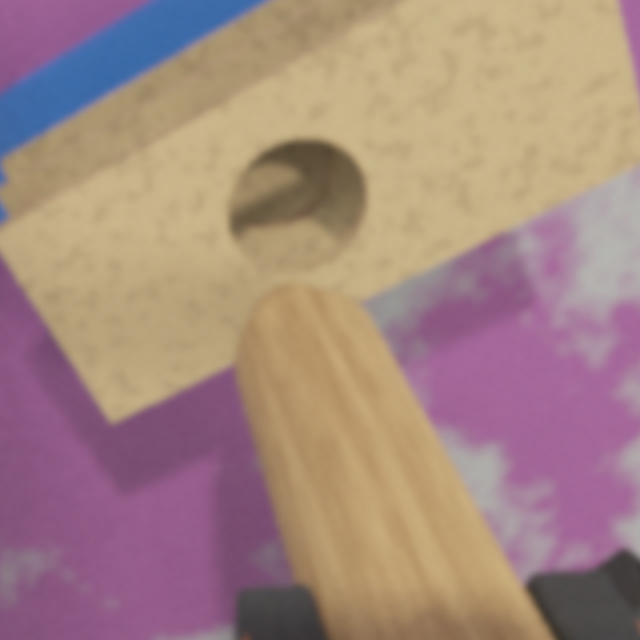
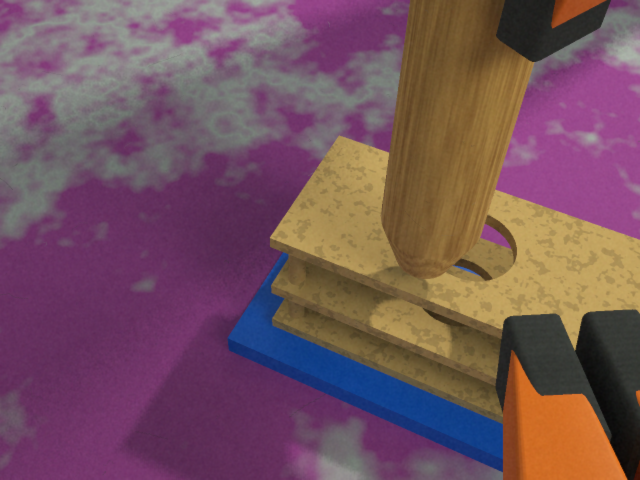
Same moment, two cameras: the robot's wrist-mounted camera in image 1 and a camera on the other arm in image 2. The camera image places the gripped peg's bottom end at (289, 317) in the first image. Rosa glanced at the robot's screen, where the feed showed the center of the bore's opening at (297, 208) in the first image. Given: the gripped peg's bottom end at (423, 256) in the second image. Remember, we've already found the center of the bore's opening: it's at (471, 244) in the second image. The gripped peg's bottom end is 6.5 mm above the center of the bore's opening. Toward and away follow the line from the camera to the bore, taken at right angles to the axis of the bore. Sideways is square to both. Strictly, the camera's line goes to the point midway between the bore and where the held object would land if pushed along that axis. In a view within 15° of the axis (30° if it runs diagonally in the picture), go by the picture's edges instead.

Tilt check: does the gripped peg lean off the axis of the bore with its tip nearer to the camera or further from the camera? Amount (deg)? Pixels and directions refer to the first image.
0°
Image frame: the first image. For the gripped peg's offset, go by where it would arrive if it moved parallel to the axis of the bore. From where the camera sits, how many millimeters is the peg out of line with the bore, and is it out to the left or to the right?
9.2 mm, to the left
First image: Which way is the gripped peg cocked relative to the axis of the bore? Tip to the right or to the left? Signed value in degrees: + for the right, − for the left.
+1
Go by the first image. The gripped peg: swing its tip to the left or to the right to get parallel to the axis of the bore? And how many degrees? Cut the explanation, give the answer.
left, 1°
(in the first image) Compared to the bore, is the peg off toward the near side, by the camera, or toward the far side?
Toward the far side, 14.7 mm.
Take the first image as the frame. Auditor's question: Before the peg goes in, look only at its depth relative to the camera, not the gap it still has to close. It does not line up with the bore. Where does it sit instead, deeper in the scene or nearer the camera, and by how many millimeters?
Deeper in the scene, 14.7 mm
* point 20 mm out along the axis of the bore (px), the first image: (323, 254)
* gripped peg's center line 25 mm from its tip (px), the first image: (319, 390)
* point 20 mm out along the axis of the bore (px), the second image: (487, 192)
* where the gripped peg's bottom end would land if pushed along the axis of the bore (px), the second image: (419, 272)
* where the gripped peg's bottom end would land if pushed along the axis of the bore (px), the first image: (282, 301)
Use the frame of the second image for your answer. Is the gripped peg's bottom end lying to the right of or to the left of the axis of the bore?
left
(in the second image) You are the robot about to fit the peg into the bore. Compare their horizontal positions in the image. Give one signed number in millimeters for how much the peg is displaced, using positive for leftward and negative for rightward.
+10.7 mm
